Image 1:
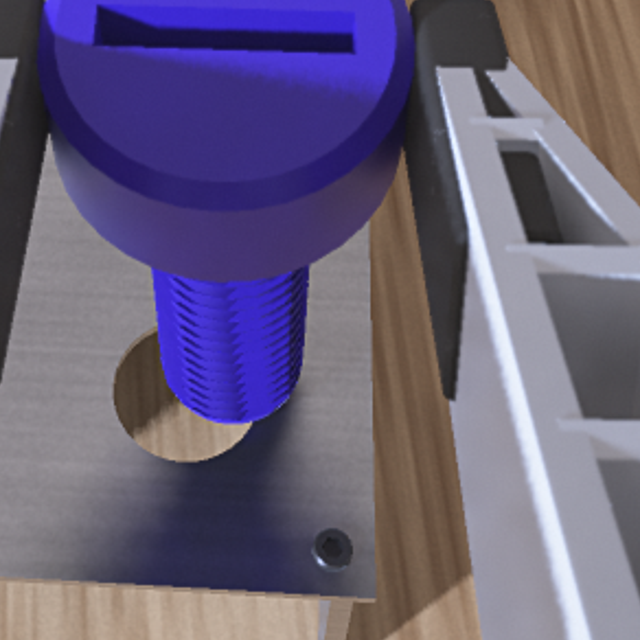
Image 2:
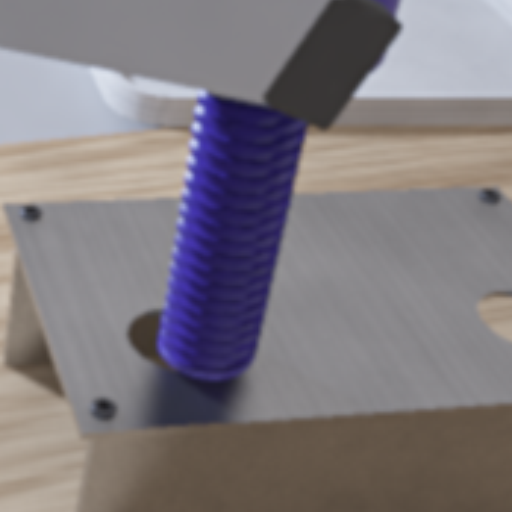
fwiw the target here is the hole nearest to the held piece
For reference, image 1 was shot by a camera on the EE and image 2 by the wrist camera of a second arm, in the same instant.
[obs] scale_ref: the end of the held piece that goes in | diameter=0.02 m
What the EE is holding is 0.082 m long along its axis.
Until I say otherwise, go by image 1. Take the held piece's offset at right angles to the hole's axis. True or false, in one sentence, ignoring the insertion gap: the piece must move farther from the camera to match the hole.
False, it must not move farther from the camera.

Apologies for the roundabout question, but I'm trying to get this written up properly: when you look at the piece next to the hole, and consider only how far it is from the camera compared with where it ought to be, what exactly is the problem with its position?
It's too far from the camera

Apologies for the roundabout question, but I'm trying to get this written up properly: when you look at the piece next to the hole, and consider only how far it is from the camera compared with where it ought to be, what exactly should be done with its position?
Move it closer to the camera

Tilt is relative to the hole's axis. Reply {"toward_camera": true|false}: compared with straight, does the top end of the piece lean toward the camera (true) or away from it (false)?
{"toward_camera": true}

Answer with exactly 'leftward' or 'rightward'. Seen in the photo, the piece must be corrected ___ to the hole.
leftward

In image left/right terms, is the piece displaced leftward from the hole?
No
